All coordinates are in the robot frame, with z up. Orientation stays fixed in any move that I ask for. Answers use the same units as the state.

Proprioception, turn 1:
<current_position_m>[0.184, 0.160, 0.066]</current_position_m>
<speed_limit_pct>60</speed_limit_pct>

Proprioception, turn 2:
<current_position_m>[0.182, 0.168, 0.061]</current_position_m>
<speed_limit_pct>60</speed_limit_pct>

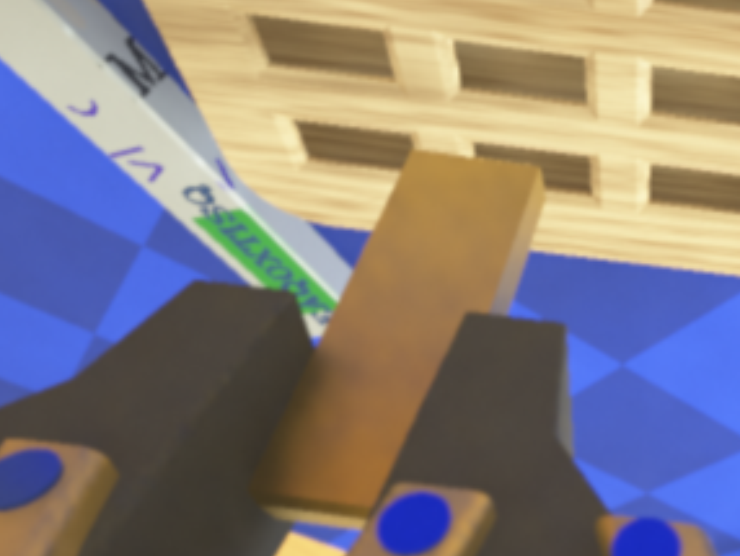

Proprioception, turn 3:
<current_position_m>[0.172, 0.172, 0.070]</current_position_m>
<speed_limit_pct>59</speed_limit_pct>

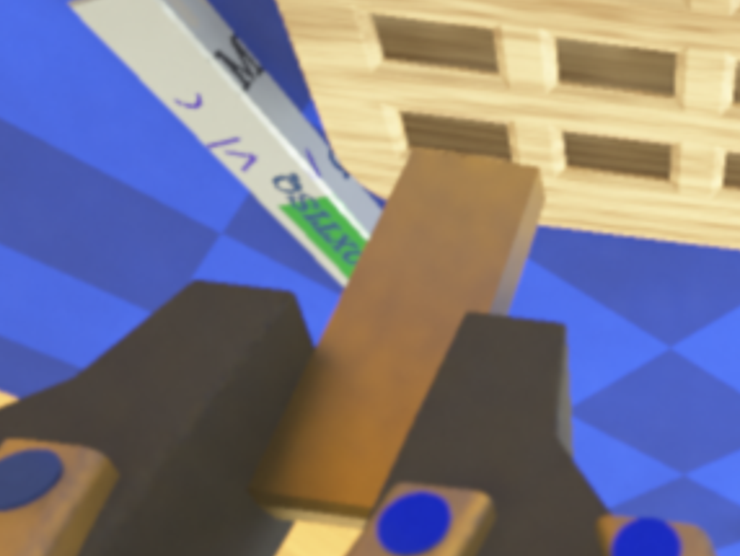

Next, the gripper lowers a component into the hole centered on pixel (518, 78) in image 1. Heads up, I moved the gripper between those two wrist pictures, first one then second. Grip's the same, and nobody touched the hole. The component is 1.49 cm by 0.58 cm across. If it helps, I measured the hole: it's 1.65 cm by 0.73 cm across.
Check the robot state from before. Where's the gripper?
[0.172, 0.172, 0.070]

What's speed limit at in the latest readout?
59%

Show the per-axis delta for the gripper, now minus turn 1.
[-0.012, 0.012, 0.004]

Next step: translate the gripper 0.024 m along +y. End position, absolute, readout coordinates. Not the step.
[0.172, 0.196, 0.070]
